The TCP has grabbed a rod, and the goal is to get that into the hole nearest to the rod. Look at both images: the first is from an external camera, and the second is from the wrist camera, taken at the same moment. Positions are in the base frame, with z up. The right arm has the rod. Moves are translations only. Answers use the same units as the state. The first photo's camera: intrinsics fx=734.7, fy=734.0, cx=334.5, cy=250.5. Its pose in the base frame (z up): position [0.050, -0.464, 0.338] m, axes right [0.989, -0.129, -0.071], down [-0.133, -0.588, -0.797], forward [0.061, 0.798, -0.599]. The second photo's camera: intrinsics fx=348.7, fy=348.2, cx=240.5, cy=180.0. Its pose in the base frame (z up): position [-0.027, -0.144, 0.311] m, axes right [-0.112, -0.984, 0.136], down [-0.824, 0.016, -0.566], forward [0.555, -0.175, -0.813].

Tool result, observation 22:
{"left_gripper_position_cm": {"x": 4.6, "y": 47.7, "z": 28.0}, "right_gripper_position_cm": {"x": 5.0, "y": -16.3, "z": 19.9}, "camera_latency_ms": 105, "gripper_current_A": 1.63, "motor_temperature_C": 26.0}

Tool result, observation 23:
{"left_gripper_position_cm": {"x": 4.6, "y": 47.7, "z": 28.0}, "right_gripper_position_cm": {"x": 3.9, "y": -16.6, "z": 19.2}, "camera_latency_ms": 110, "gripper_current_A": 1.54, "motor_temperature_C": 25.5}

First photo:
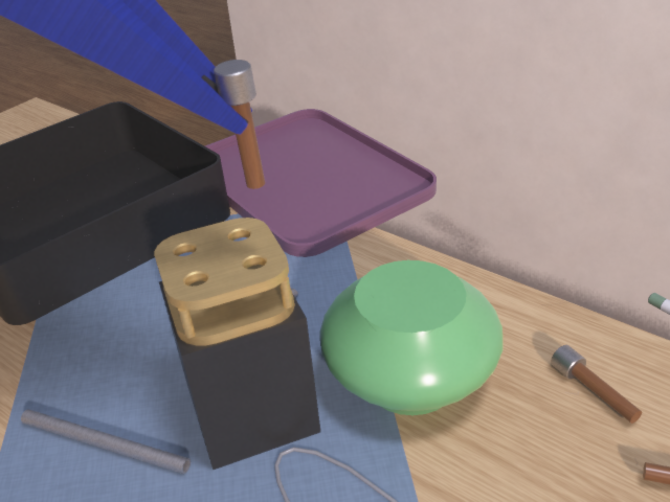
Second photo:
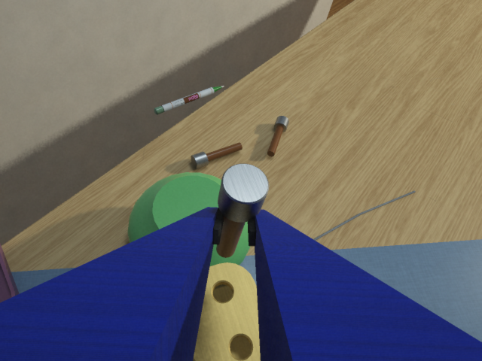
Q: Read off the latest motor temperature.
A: 25.5 C

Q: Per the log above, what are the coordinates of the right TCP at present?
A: {"x": 3.9, "y": -16.6, "z": 19.2}

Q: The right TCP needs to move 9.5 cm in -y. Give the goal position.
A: {"x": 3.9, "y": -26.1, "z": 19.2}

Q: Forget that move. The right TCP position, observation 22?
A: {"x": 5.0, "y": -16.3, "z": 19.9}
